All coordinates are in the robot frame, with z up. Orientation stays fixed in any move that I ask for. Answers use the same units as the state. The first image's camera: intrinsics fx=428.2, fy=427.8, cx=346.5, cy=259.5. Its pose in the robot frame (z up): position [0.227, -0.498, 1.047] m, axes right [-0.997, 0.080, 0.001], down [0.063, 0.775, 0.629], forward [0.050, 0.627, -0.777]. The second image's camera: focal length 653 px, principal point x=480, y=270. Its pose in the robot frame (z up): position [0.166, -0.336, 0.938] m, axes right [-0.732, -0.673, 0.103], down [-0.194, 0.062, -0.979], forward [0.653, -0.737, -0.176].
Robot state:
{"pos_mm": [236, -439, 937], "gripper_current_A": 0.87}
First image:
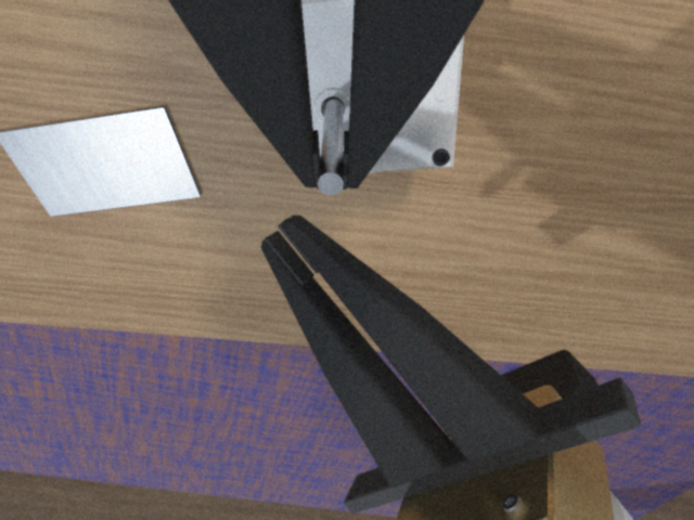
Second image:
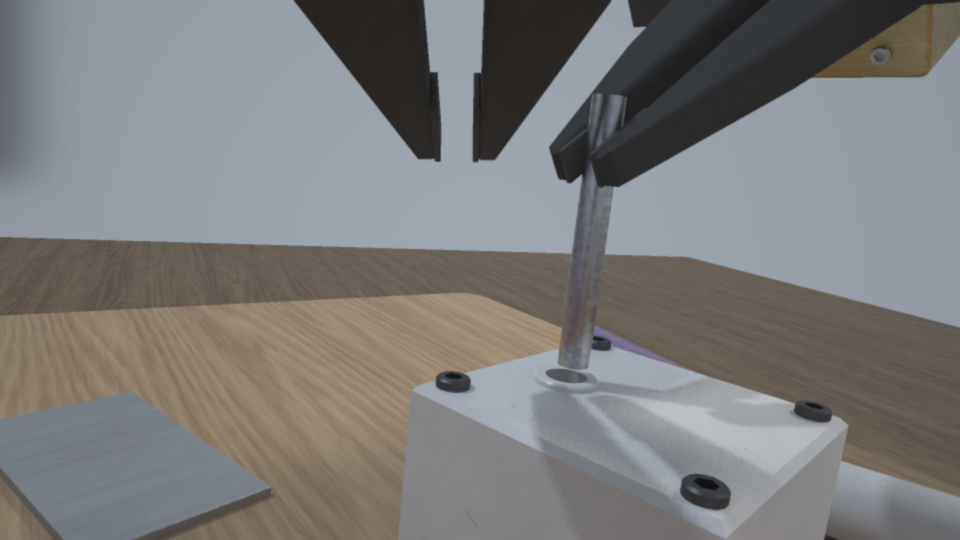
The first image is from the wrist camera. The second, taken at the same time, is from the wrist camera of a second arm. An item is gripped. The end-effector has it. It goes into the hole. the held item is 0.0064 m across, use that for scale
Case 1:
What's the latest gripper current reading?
0.87 A

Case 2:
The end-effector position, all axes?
[236, -439, 937]

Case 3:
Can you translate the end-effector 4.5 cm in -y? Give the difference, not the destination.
[0, -45, 0]
